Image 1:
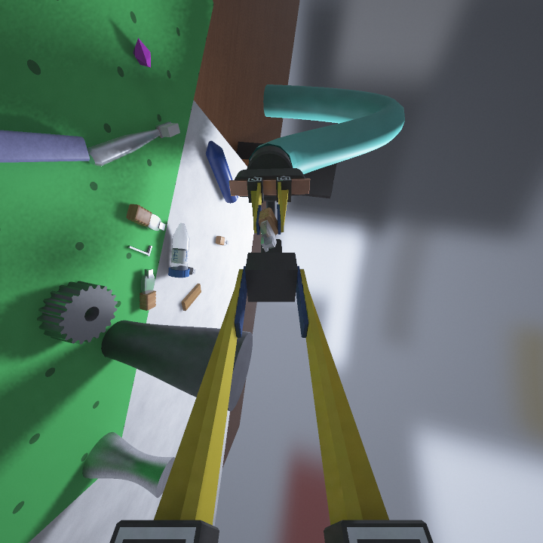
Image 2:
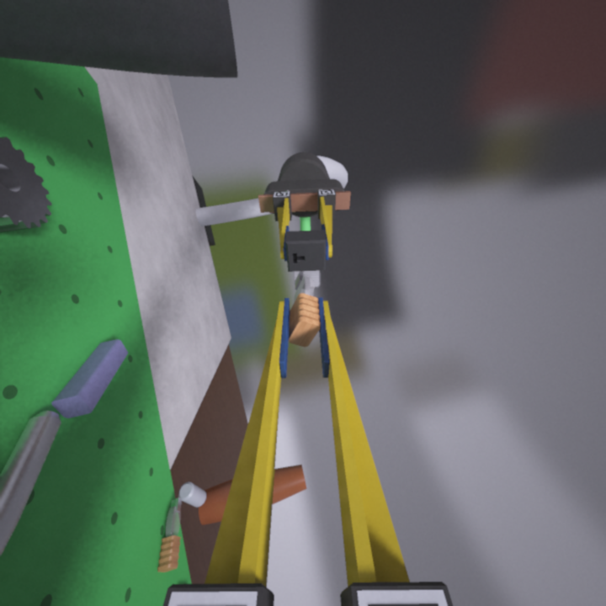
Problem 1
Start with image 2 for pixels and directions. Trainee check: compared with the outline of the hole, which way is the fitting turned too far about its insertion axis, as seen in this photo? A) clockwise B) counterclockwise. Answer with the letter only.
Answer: A

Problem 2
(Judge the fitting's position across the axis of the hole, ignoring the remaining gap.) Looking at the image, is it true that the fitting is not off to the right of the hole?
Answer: No
